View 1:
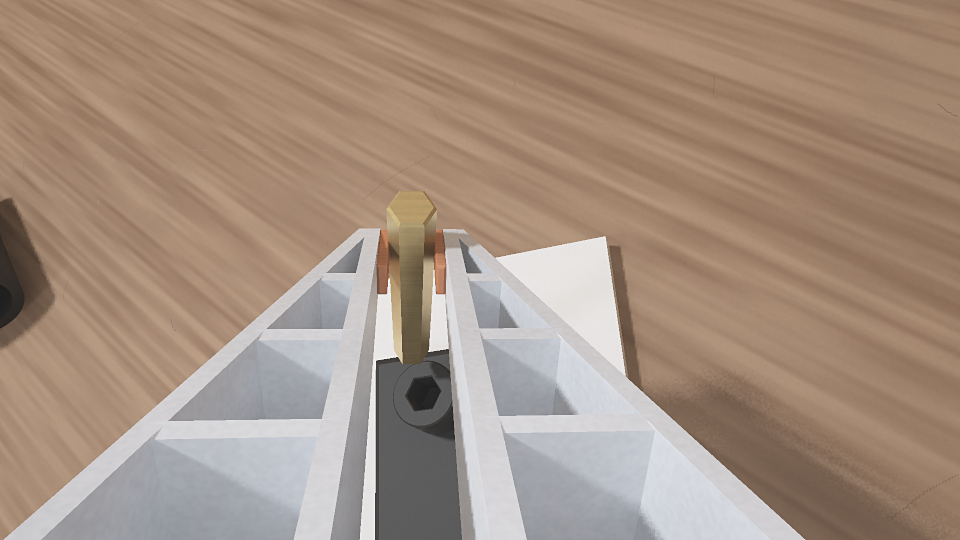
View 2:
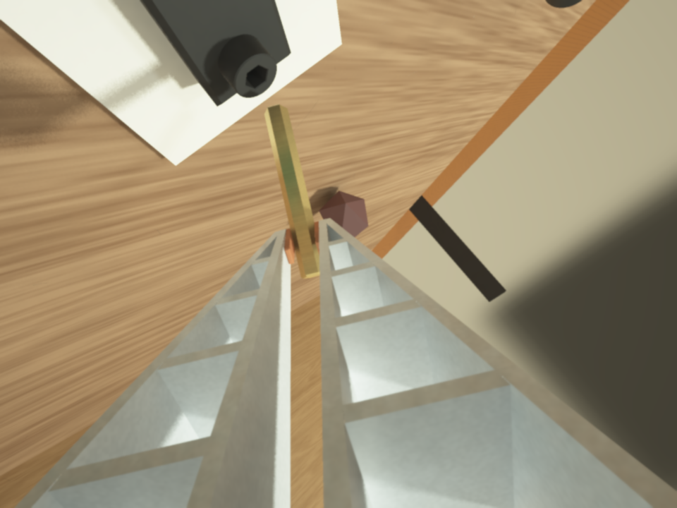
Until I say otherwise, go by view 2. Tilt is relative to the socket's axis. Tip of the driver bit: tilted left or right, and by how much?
Right by 24°
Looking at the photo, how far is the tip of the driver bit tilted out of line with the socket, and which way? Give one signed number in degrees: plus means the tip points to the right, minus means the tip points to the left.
24°
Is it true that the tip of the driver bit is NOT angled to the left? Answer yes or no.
yes
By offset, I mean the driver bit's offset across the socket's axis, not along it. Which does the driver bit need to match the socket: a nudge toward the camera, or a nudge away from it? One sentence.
It needs a nudge toward the camera.
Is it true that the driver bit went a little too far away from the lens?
Yes
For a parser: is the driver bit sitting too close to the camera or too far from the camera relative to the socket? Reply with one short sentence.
It is too far from the camera.
